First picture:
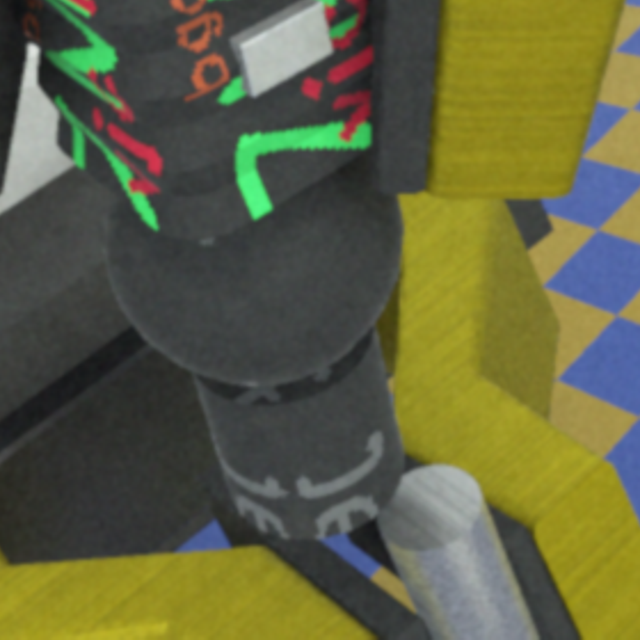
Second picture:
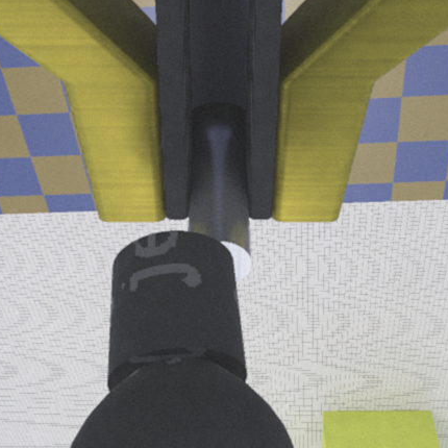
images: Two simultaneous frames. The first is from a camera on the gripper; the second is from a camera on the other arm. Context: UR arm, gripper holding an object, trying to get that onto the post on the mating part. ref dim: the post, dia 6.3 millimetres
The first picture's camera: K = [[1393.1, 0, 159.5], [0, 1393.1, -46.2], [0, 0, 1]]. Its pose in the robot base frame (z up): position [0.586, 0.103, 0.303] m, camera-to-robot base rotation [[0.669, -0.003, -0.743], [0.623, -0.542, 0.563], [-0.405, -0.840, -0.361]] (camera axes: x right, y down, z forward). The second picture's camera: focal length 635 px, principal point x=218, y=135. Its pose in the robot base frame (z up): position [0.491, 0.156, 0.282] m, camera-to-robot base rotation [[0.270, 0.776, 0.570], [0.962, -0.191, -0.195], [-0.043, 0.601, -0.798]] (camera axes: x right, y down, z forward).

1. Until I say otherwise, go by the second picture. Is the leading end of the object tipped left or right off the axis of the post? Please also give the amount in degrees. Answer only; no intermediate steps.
left, 5.1°

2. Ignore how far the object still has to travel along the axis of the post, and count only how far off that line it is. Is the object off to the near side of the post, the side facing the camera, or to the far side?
near

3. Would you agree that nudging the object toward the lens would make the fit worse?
Yes

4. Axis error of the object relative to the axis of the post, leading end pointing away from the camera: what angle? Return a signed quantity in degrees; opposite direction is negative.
-7.0

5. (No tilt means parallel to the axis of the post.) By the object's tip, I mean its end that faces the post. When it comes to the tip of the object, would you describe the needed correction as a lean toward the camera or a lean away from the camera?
Away

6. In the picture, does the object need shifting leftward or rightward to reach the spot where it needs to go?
It needs shifting rightward.
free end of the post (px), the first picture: x=428, y=506
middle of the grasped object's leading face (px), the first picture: x=316, y=469
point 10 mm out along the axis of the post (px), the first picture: x=374, y=377
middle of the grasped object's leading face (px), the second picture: x=173, y=265
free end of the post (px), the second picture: x=218, y=264
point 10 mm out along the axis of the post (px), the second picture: x=218, y=355
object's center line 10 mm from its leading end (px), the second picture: x=177, y=375
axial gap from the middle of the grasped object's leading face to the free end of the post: 4 mm
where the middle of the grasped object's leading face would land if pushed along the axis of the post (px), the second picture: x=175, y=234
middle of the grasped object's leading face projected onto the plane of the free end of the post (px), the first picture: x=336, y=514

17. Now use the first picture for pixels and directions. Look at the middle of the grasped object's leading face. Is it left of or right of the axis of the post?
left

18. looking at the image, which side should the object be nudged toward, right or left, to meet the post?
right
